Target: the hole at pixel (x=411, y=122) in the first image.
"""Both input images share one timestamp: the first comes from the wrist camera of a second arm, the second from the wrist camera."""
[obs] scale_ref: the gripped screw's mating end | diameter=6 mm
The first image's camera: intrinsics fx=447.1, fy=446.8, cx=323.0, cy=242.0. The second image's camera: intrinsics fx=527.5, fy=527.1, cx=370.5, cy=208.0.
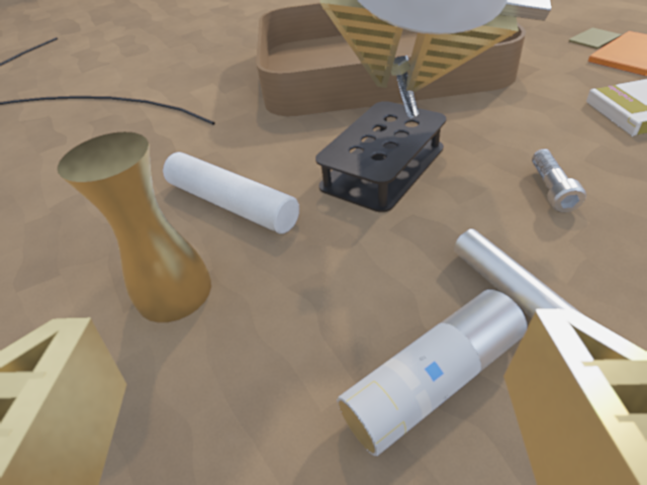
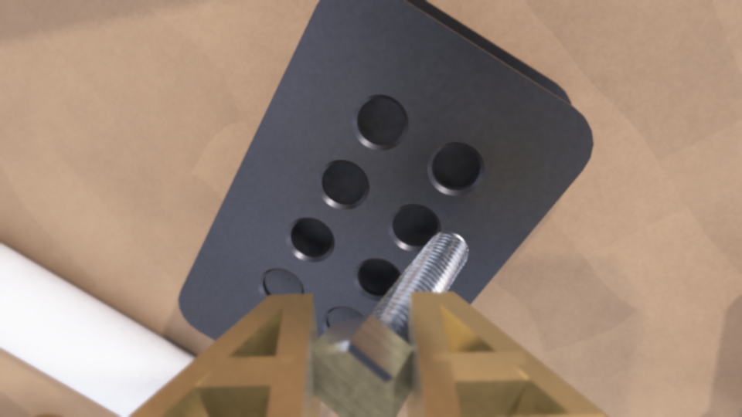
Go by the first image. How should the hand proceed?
Tilt the gripped screw's back end 15.7° right, pivoting on its tip. Move the gripped screw 0.6 mm left and 8.8 mm to the far side. Then slide it straight in.

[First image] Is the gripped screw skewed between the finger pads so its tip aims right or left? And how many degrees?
27.4° right

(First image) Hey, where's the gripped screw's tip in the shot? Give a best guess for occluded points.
(413, 114)

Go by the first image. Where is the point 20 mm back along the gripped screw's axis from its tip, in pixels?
(403, 81)

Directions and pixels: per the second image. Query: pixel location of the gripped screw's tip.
(449, 248)

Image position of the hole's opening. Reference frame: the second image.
(455, 169)

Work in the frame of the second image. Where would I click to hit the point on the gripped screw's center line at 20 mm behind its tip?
(394, 324)

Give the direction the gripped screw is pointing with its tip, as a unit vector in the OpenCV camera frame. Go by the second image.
[0.44, -0.37, 0.82]

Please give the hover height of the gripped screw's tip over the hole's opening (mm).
9.9

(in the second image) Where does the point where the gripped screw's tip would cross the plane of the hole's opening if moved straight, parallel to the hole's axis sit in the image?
(452, 220)

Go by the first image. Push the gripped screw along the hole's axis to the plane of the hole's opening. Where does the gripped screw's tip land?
(412, 131)
